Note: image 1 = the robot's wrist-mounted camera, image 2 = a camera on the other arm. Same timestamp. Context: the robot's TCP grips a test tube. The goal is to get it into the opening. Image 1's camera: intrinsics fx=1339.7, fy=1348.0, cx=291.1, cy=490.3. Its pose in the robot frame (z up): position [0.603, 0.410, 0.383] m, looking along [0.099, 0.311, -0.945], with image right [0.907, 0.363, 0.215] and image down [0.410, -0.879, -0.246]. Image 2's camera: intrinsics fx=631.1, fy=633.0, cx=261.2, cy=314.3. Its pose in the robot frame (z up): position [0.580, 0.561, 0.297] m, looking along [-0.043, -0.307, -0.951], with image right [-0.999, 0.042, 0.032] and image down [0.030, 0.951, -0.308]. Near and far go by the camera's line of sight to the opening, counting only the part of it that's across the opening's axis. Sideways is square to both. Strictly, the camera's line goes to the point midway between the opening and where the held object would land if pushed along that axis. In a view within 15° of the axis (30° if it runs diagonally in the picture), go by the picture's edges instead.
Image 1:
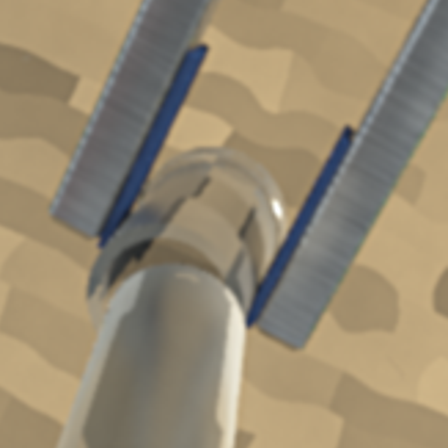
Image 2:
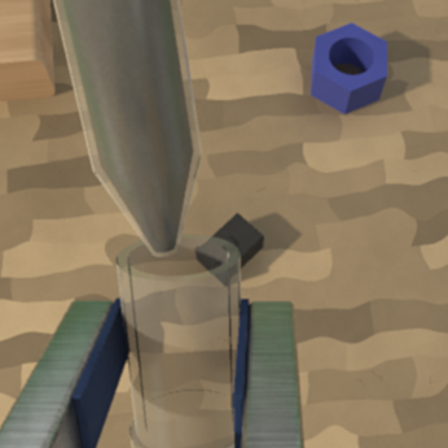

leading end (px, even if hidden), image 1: (184, 288)
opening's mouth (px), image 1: (164, 302)
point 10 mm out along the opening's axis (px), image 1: (153, 320)
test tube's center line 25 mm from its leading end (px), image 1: (172, 343)
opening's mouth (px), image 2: (178, 255)
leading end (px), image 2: (165, 251)
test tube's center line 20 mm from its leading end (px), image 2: (147, 160)
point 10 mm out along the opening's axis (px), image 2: (175, 213)
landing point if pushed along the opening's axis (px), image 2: (166, 264)
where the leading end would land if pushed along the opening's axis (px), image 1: (188, 283)

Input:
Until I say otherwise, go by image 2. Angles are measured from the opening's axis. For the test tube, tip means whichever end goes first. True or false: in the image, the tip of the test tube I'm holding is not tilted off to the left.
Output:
True

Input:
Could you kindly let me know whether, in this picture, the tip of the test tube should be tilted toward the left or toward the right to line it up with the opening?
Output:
The tip should be tilted toward the left.

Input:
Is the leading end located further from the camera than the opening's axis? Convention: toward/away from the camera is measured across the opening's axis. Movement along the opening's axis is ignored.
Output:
no

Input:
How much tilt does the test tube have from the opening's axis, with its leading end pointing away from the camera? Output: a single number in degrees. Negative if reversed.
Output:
0
